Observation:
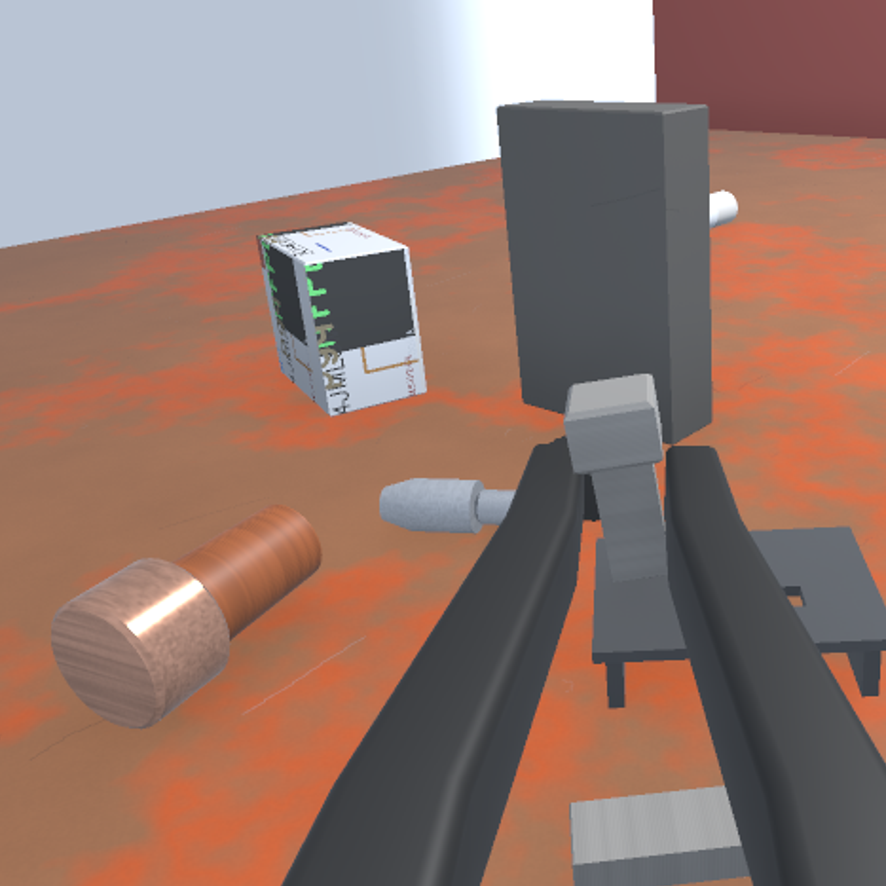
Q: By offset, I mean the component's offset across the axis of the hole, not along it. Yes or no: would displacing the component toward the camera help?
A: Yes
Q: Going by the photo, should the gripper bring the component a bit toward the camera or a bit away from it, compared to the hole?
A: A bit toward the camera, 5.8 mm.
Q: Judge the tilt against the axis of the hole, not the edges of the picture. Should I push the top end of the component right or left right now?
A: Right
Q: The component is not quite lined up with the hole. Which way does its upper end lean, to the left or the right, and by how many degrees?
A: To the left, 7°
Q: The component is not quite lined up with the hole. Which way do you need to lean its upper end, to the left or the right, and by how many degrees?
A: To the right, 7°
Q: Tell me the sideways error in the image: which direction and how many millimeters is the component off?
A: Left, 23.4 mm
